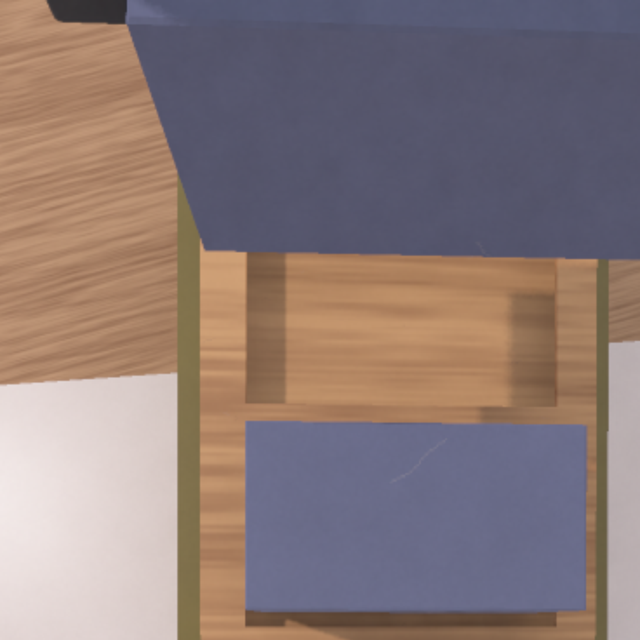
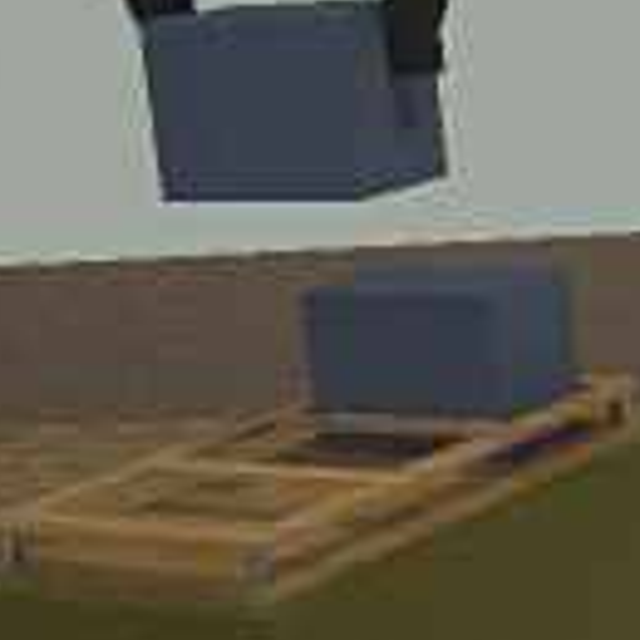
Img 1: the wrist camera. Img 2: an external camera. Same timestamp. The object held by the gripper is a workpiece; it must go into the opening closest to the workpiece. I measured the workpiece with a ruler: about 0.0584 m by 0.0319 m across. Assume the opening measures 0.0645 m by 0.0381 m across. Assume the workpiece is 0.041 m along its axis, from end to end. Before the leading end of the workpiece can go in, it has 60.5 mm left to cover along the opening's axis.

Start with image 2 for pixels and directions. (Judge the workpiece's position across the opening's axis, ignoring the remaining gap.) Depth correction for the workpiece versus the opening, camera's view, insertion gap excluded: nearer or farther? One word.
farther
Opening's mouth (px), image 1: (402, 312)
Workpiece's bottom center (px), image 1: (428, 135)
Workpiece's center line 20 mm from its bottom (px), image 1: (450, 24)
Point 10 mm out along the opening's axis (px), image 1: (407, 293)
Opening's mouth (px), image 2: (332, 444)
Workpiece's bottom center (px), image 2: (304, 189)
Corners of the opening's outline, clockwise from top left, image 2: (174, 459), (277, 419), (490, 430), (392, 472)
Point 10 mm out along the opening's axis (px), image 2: (326, 403)
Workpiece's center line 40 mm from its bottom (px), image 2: (282, 13)
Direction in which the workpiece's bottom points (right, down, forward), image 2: [0.10, 0.97, 0.23]
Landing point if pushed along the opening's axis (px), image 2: (337, 445)
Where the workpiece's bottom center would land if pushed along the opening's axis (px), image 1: (393, 310)
